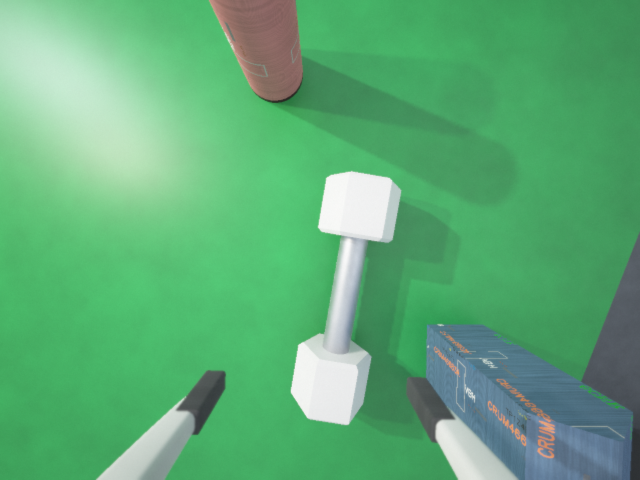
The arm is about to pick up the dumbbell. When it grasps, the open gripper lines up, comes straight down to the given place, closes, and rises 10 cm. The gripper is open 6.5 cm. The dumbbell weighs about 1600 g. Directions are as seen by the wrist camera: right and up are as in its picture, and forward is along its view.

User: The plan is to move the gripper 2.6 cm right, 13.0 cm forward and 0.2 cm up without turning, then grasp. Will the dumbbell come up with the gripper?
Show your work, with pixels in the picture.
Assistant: Open fingertips: (310, 296) and (386, 299)
Their height above the table: 3.5 cm
Way in: clear.
The fingers overlap it by 0.5 cm from their tips.
They meet a corner or a slope.
That's too steep for friction to hold.
Answer: No
